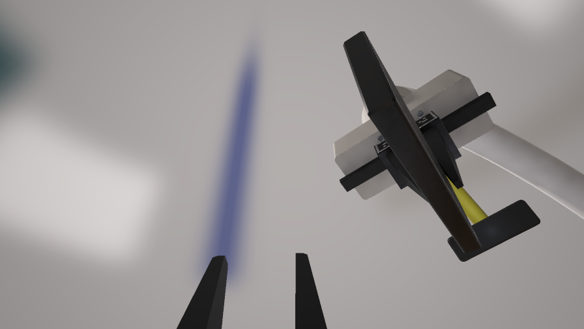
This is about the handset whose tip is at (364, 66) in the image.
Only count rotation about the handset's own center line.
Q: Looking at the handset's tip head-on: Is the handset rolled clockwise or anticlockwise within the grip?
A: Clockwise
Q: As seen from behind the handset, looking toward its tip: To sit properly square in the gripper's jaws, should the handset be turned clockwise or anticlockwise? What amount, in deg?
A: 6.9° clockwise
